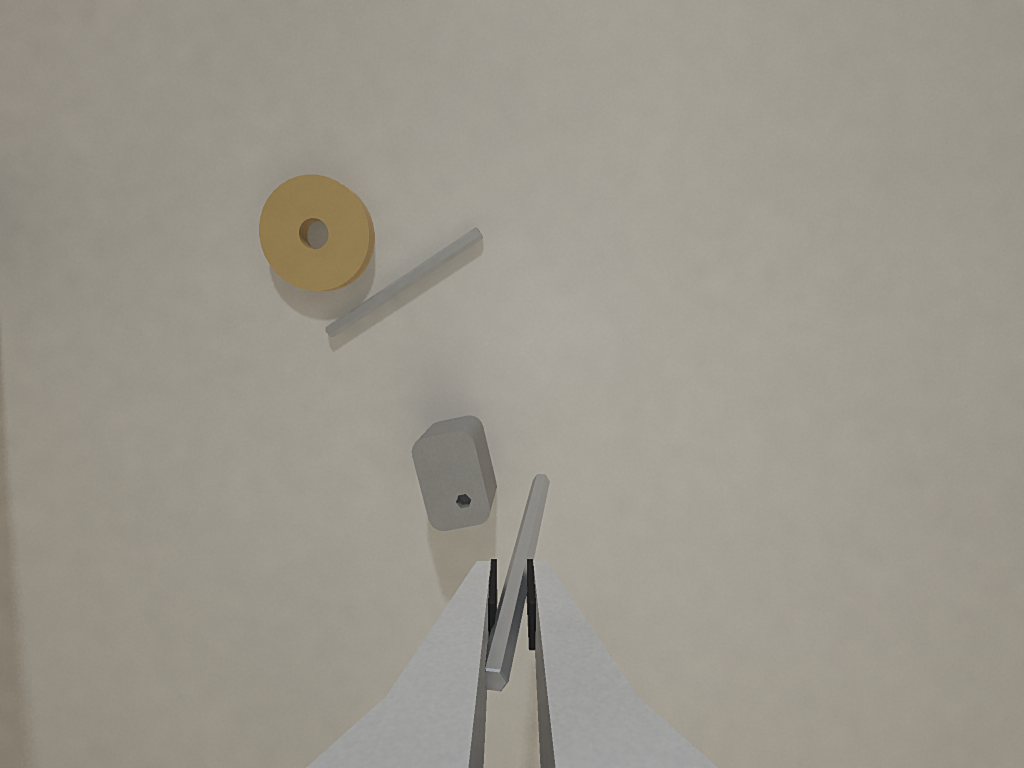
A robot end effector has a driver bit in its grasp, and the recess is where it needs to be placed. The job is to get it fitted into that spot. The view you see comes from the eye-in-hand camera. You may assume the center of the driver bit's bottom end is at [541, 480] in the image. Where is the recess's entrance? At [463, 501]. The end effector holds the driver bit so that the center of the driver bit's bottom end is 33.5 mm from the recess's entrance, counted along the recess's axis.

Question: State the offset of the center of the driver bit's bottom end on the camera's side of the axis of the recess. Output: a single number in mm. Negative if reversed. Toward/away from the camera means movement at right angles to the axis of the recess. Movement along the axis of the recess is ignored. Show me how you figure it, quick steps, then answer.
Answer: Leading end at [541, 480], recess at [463, 501]
Gap along the axis ≈ 33.5 mm
Pushed straight in, it lands at [542, 447]
Its miss has a component of 71.0 px towards the camera
Scale that way ≈ 2.71 px/mm
Offset = 71.0 / 2.71 = 26.2 mm
Final answer: 26.2
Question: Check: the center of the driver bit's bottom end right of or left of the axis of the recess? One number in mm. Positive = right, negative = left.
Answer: 22.4
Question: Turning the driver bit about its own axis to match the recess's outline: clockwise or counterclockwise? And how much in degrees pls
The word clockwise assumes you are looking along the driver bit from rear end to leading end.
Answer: 13 degrees counterclockwise
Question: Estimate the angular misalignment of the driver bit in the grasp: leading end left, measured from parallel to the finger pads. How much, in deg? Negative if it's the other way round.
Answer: -9
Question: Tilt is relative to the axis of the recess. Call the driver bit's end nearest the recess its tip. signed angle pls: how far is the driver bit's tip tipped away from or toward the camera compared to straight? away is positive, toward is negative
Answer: -8°
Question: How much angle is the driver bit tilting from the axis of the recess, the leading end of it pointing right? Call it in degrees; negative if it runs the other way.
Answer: 4
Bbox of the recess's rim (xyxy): [456, 494, 470, 508]
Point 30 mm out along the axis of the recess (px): [448, 538]
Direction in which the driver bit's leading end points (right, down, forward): [0.16, -0.27, 0.95]
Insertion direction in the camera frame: [0.06, -0.16, 0.99]
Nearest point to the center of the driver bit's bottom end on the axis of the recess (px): [445, 544]
